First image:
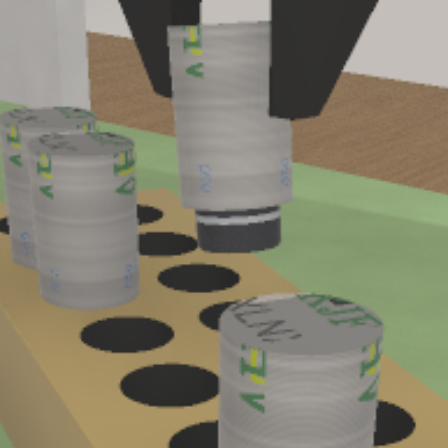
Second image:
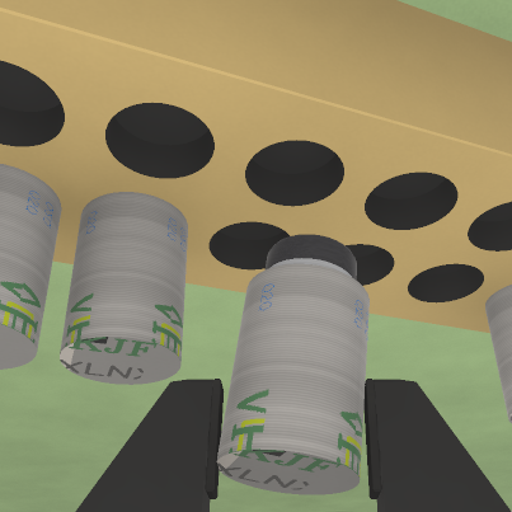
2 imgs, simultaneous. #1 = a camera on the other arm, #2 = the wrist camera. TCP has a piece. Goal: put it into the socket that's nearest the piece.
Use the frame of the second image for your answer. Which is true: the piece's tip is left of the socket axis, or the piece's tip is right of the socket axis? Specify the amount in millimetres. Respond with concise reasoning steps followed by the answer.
Tip at (312, 260), socket at (294, 175)
Gap along the axis ≈ 17.9 mm
Pushed straight in, it lands at (307, 188)
Its miss has a component of 12.1 px right
Scale that way ≈ 4.84 px/mm
Offset = 12.1 / 4.84 = 2.5 mm
Answer: Right, 2.5 mm
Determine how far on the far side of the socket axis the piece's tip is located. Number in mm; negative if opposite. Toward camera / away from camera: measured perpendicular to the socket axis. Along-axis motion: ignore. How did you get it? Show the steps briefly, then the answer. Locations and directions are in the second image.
The second image: tip at (312, 260), socket at (294, 175)
The first image: tip at (239, 245), socket at (243, 317)
Let g be the gap along the axis, d the offset away from the second image's camera, and s the offset to the right in the second image
s ≈ 2.5 mm
In the second image it looks 16.6 mm out along the axis: 0.76 g + 0.65 d - 0.01 s = 16.6
In the first image it looks 14.8 mm out along the axis: 0.93 g - 0.28 d - 0.24 s = 14.8
Solving: g = 17.9 mm, d = 4.6 mm
Answer: +4.6
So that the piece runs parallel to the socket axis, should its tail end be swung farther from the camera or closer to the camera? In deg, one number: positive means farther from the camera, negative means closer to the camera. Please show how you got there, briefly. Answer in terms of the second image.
If it were straight, the piece would be seen about 57° from end-on
It's seen about 55° from end-on
Its tail end leans 57 - 55 = 2° closer to the camera, so its tip points farther from the camera
Answer: +2
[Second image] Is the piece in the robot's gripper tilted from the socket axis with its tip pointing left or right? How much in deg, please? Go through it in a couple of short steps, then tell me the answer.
Tip at (312, 260)
30 mm back along its center line: (295, 402)
If it were straight, that would be at (321, 406)
The difference has a component of 25.1 px left
At about 5.8 px/mm, that's 25.1 / 5.8 = 4.3 mm
Its tail end leans asin(4.3 / 30) = 8° that way, so its tip points right
Answer: Right, 8°
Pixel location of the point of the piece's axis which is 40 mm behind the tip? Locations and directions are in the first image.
(227, 37)
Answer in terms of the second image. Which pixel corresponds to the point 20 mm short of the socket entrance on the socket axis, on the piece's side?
(299, 257)
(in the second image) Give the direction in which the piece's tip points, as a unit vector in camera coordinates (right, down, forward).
[0.11, -0.85, 0.52]
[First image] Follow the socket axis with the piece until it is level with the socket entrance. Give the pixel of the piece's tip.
(238, 325)
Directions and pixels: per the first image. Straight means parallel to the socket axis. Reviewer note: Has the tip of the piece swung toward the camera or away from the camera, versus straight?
The tip has swung 8° toward the camera.
